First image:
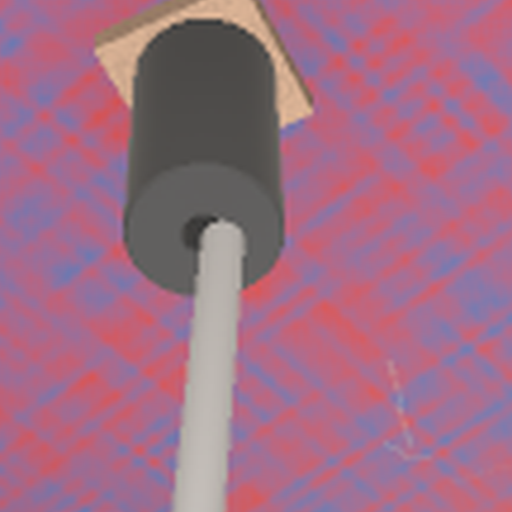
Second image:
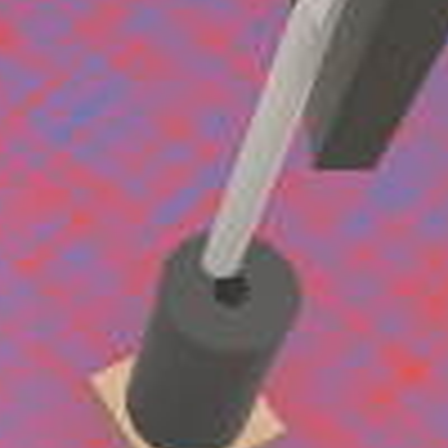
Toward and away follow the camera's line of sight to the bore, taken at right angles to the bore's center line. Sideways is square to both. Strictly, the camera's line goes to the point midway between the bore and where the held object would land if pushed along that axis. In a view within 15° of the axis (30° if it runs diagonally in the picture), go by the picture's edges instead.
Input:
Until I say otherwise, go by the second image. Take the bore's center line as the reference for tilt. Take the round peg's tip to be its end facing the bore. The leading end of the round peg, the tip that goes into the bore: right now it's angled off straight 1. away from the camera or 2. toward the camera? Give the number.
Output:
1
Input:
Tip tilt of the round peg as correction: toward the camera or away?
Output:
As correction, the tip should be tilted 3° toward the camera.
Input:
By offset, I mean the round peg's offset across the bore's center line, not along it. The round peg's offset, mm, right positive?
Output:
-2.2 mm
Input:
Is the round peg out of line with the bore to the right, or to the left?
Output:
left
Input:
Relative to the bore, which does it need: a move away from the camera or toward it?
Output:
toward
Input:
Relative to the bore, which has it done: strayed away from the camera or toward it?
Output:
away
